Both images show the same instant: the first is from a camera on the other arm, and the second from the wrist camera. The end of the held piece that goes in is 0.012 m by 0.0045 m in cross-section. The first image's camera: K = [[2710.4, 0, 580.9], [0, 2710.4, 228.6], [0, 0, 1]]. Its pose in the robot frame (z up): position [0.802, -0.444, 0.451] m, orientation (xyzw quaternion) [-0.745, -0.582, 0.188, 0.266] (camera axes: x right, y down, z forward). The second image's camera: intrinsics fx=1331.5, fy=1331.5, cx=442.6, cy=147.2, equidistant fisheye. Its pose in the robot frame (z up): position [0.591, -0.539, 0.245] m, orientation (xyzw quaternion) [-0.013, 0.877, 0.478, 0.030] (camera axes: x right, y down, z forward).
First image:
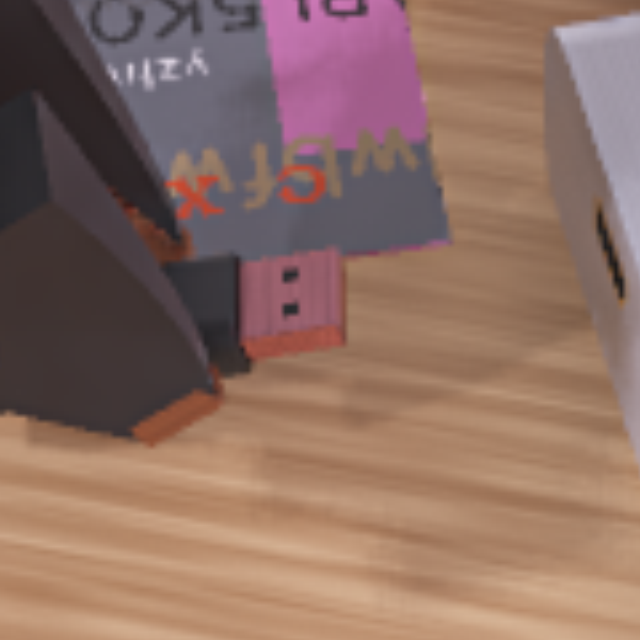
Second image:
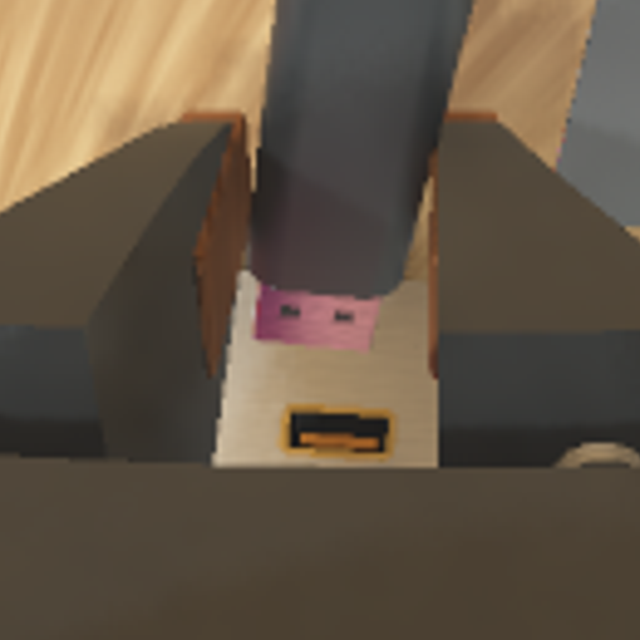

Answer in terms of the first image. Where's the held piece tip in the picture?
x=342, y=296
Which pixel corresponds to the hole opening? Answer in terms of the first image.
x=610, y=252
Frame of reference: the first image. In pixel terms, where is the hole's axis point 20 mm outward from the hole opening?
x=451, y=282
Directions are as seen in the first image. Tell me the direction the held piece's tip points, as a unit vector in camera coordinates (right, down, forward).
[0.98, -0.16, -0.09]
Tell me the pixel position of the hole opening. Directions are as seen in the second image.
x=337, y=432
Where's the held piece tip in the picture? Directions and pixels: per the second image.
x=311, y=329
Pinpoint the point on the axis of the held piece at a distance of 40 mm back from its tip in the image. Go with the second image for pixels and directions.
x=365, y=39
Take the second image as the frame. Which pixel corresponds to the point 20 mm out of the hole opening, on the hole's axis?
x=324, y=369
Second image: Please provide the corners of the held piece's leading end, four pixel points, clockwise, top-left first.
x=254, y=306, x=370, y=317, x=369, y=353, x=251, y=341
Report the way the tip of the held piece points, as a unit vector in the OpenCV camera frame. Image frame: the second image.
[-0.18, 0.68, 0.71]
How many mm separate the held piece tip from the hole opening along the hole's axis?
33 mm
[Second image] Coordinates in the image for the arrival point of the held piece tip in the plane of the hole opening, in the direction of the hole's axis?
x=336, y=442
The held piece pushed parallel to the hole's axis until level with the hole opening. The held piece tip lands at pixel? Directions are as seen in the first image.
x=610, y=245
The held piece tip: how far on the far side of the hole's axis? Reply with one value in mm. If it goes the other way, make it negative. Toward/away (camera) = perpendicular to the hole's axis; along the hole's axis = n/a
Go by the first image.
-1
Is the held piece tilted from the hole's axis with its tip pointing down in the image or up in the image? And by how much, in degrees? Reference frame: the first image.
Down, 1 deg
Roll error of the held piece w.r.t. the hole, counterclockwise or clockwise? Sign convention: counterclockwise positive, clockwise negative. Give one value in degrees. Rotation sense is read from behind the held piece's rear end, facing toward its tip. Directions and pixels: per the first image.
4
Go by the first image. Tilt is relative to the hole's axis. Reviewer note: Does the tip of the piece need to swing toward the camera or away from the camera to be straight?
The tip needs to swing 15° away from the camera.
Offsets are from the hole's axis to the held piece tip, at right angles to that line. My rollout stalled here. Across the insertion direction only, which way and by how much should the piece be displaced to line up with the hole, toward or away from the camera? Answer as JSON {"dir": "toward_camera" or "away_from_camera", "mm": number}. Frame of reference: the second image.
{"dir": "away_from_camera", "mm": 1}
